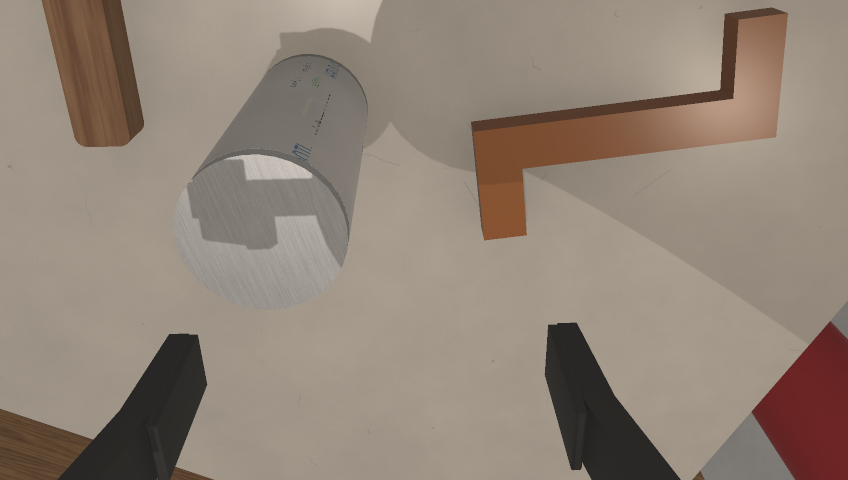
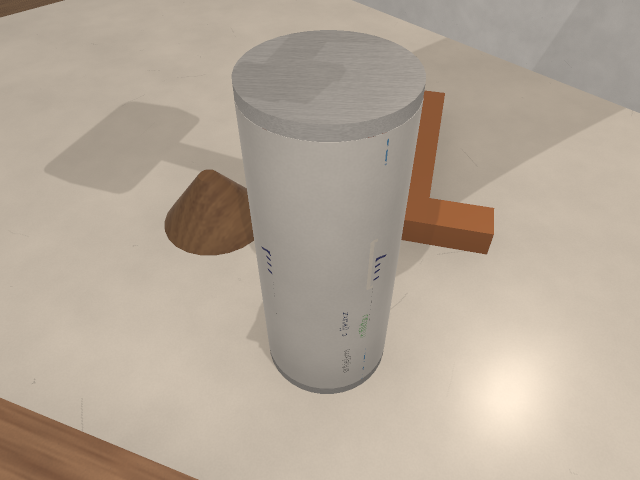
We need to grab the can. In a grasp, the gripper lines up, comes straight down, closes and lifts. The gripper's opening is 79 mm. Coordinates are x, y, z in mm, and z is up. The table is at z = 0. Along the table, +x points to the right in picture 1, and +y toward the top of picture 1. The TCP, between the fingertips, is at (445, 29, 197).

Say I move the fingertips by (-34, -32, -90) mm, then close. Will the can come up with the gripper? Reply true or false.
false

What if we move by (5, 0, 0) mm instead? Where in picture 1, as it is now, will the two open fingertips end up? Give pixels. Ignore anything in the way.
(222, 358) and (565, 349)

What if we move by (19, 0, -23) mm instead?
(301, 305) and (605, 296)

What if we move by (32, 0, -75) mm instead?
(360, 219) and (603, 213)
